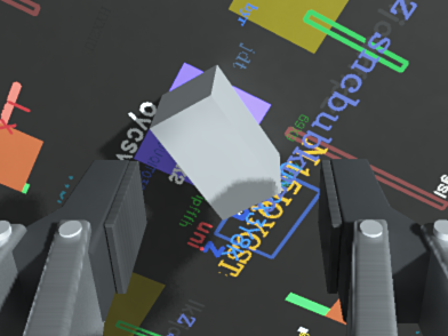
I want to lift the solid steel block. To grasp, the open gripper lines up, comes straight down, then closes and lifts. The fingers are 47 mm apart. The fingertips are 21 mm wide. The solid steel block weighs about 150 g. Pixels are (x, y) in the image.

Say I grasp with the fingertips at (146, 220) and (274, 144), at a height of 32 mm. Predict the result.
The fingers miss it, and close on air.
